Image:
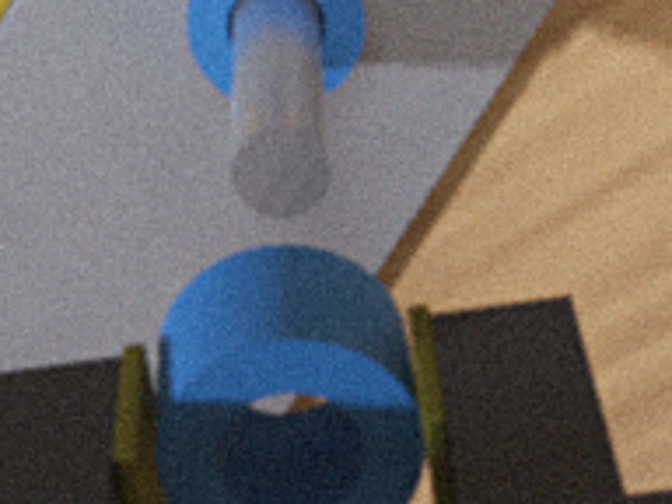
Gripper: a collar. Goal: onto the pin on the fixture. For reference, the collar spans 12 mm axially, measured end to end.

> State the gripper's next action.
Swing the collar's back end 2° towards the camera, pivoting on its leading end. Shift the collar 3 mm away from the camera. Then guide it straight on.
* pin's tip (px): [281, 173]
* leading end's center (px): [283, 353]
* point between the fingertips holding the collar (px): [288, 401]
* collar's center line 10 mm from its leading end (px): [289, 436]
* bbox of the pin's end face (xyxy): [231, 126, 331, 218]
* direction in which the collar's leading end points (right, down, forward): [-0.07, -0.54, 0.84]
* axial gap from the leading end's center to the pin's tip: 36 mm
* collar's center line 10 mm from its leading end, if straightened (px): [286, 430]
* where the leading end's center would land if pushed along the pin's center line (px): [276, 138]
